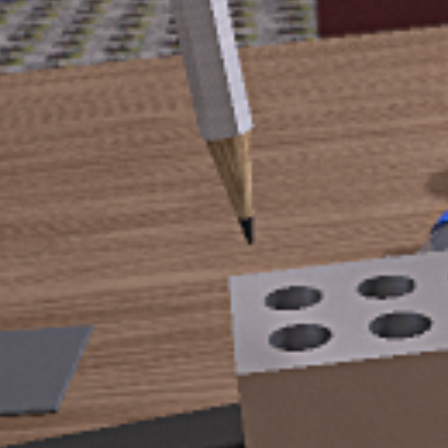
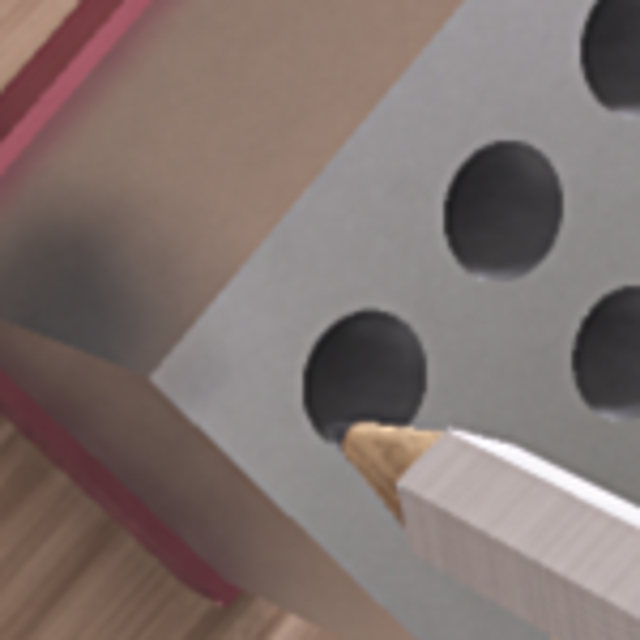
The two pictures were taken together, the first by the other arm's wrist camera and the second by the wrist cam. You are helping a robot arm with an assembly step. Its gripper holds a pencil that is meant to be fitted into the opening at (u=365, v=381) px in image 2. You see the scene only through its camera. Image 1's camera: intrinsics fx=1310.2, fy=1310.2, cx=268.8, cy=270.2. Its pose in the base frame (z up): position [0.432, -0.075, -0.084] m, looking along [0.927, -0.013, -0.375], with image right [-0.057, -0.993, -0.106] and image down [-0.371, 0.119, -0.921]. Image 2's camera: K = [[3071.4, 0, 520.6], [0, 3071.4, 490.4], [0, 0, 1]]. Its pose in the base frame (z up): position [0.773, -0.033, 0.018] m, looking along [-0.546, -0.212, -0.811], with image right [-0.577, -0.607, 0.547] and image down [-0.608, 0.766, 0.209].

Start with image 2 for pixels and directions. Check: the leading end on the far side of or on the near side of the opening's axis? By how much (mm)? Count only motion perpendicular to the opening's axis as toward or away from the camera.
7.5 mm to the near side
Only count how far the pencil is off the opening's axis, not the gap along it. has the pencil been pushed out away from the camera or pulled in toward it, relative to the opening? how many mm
pulled in toward the camera, 7.5 mm
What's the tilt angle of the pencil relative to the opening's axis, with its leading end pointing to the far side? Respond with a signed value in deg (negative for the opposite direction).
6
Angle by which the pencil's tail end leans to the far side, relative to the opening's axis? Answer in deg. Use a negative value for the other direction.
-6
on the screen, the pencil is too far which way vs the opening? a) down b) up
a
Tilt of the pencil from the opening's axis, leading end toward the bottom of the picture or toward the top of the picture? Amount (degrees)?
3 degrees up
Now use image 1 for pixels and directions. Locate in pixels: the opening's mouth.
(293, 298)
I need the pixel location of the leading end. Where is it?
(250, 243)
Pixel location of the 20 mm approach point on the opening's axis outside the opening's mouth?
(282, 197)
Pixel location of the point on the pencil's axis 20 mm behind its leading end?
(228, 141)
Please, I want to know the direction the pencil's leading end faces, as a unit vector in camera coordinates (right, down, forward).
[0.20, 0.93, 0.31]
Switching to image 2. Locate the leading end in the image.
(332, 427)
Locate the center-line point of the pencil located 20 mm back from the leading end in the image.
(449, 492)
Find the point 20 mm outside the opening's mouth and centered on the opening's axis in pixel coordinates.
(507, 431)
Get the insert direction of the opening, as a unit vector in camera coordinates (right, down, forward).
[-0.55, -0.21, 0.81]
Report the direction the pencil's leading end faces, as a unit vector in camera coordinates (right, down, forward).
[-0.45, -0.23, 0.86]
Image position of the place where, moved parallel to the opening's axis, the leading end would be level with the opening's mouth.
(268, 403)
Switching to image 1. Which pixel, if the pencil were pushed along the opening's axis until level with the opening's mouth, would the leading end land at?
(256, 291)
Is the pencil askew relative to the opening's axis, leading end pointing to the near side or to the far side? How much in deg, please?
4 degrees to the near side
